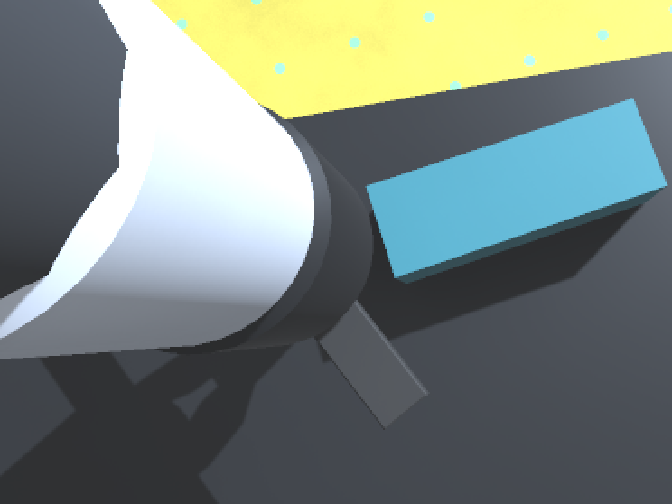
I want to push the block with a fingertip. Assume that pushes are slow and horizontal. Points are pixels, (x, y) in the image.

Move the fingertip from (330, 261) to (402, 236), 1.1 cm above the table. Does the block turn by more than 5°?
No.
